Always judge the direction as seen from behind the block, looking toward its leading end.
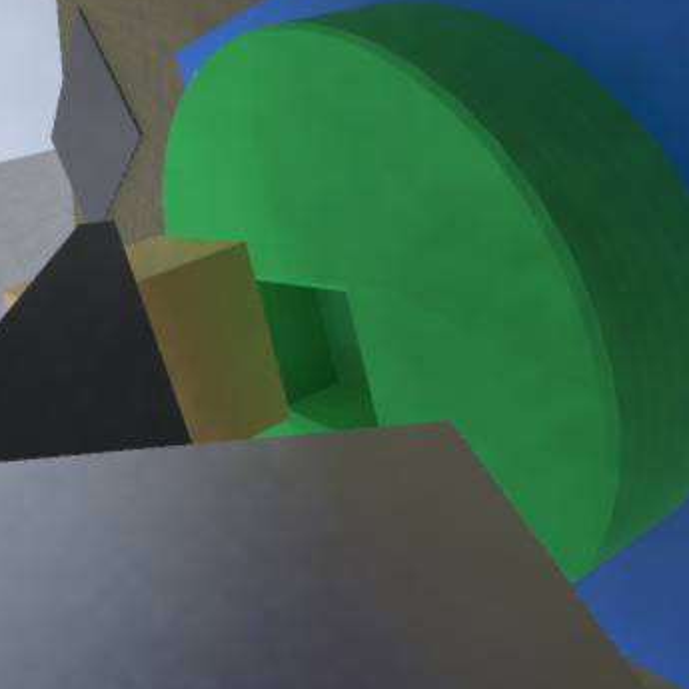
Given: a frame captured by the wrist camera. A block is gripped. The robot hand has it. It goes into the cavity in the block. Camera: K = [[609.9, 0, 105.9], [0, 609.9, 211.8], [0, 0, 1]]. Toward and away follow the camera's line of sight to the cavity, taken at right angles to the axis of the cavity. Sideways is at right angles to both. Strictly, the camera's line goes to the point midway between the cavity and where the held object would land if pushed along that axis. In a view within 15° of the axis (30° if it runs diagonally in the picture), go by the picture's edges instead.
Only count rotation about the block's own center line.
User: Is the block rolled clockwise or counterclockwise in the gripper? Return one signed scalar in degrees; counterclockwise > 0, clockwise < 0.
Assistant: 19
